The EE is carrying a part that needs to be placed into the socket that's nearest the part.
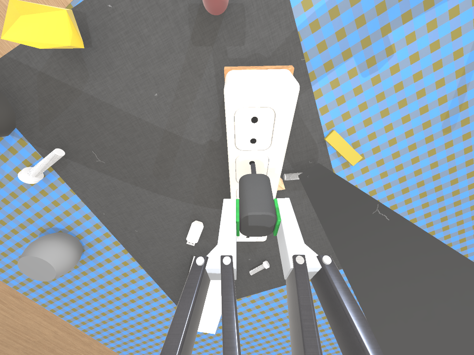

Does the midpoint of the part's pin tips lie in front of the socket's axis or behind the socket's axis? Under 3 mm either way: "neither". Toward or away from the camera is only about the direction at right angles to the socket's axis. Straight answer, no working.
neither

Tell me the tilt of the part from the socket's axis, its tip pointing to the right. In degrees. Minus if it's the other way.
0

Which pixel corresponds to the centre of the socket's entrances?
[251, 170]

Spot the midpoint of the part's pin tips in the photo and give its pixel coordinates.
[252, 172]

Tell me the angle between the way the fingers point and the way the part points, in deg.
0°

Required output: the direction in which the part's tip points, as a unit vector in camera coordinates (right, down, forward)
[0.00, -0.71, 0.70]

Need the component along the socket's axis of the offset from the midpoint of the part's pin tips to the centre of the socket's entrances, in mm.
4.2 mm

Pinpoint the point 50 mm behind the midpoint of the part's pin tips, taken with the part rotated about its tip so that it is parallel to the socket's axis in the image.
[256, 217]

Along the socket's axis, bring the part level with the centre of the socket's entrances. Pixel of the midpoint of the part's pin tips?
[252, 169]
